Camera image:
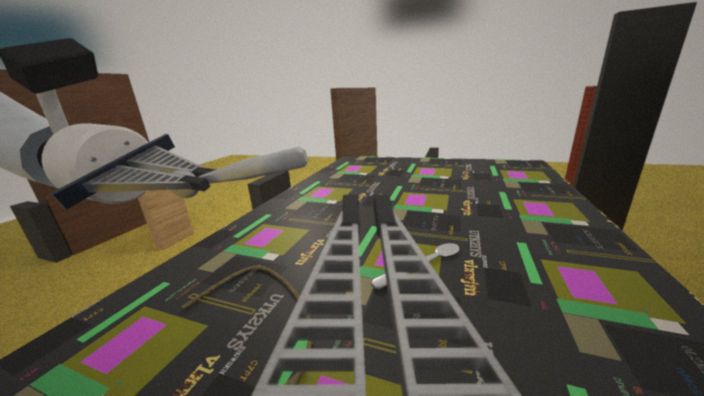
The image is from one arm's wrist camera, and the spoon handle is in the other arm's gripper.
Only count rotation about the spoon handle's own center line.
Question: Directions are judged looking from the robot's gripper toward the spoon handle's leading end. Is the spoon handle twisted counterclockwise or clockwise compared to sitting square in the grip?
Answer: Counterclockwise
